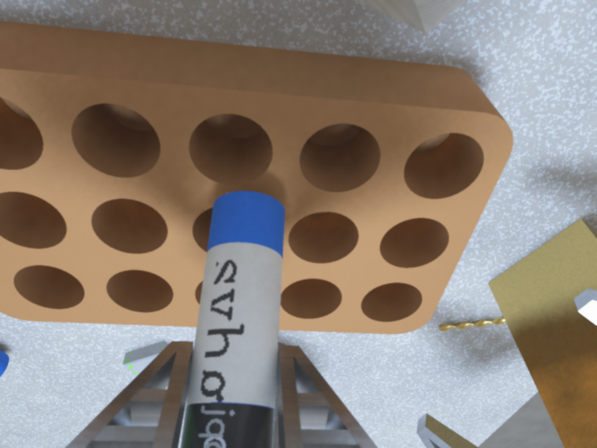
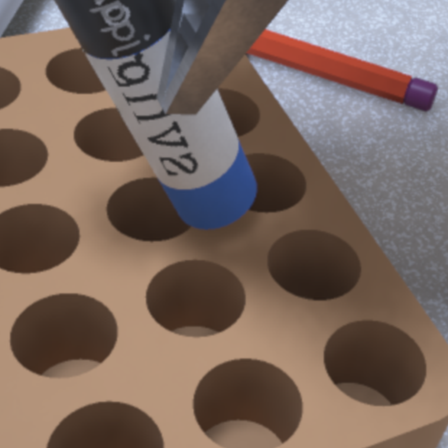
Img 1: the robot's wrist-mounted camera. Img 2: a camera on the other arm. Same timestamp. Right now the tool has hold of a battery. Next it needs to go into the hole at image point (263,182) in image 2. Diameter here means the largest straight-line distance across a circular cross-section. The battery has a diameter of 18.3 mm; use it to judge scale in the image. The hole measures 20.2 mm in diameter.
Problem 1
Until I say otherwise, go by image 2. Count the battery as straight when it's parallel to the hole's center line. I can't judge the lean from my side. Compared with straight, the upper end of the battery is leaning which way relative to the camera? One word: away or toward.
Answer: toward
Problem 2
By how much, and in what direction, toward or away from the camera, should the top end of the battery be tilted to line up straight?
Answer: 8° away from the camera
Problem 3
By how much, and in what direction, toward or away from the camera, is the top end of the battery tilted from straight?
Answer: 8° toward the camera
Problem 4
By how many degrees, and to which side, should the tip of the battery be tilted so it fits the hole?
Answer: 20° to the left
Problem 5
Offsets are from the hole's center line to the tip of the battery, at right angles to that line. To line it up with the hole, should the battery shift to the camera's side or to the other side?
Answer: the other side
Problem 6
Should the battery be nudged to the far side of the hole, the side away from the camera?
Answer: Yes
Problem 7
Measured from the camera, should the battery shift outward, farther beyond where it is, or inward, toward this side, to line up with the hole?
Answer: Outward
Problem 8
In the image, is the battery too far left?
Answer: Yes
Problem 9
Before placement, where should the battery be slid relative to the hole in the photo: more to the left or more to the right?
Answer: It should be slid more to the right.
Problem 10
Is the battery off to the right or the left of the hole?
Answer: It's off to the left.
